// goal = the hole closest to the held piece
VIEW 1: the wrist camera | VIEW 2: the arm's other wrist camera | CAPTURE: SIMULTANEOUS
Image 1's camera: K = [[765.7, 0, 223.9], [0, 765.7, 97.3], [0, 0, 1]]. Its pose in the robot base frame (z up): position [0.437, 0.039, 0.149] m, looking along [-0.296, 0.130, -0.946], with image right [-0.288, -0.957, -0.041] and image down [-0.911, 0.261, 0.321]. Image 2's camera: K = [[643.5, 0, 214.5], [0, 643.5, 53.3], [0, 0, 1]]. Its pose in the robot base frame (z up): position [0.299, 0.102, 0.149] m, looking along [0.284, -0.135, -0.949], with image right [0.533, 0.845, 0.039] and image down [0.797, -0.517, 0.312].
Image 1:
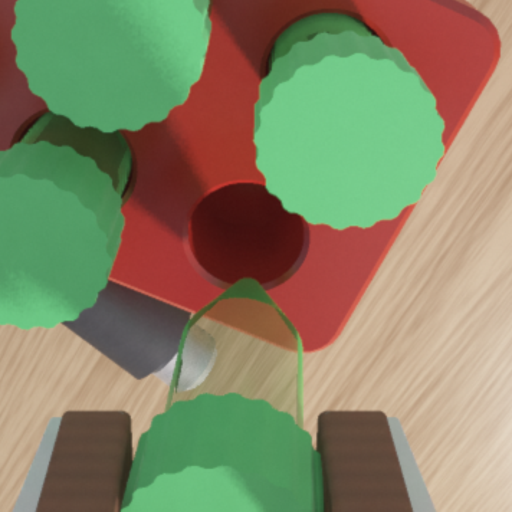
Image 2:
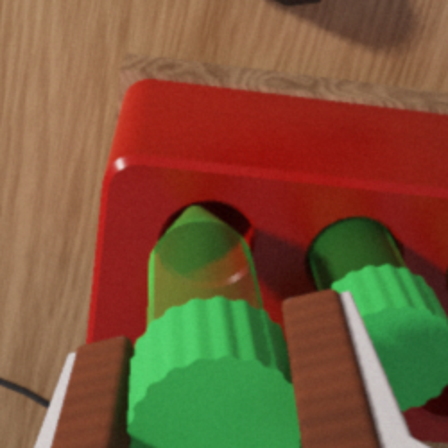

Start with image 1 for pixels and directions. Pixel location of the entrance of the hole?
(245, 238)
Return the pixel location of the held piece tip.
(247, 289)
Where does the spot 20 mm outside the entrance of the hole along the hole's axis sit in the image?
(244, 301)
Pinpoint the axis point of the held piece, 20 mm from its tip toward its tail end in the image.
(240, 360)
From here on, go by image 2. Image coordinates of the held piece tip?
(195, 215)
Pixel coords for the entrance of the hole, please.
(208, 245)
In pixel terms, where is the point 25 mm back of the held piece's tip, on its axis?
(203, 291)
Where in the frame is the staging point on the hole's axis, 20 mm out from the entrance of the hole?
(212, 306)
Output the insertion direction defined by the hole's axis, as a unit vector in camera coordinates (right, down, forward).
[-0.04, -0.31, 0.95]
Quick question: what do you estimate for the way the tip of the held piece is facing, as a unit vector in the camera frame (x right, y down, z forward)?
[-0.09, -0.30, 0.95]
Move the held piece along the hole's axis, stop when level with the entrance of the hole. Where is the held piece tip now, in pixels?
(195, 210)
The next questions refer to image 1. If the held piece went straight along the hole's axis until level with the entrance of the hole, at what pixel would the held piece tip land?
(247, 283)
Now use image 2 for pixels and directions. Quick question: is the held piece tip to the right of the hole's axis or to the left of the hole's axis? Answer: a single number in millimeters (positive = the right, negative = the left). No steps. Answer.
-2.7
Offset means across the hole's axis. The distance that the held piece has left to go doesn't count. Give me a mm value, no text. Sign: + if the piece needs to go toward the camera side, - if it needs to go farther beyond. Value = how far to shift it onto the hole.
-9.0
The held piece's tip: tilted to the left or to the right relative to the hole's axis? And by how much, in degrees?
3° left
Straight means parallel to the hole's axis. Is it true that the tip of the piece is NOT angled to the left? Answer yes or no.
no
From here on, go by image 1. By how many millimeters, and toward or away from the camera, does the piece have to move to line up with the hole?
9.3 mm toward the camera.
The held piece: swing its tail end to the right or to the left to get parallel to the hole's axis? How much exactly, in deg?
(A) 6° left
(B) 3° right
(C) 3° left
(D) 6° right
B
